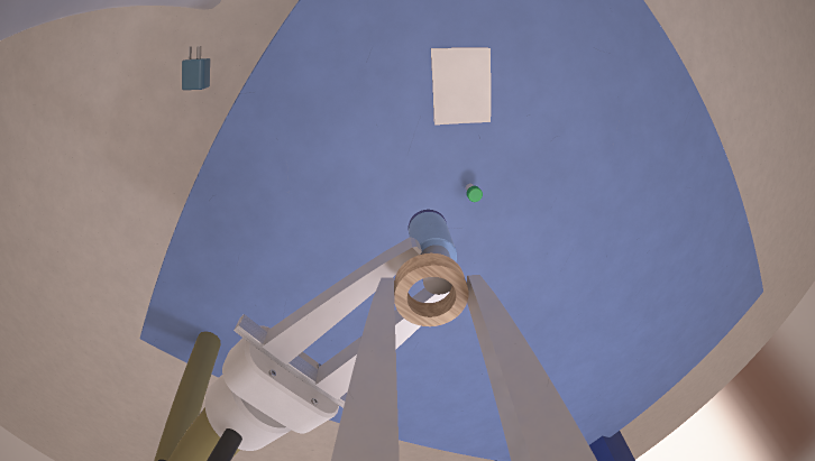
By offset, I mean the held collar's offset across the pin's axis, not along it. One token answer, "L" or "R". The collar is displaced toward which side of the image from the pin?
L
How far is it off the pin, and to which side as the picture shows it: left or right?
5.5 mm to the left
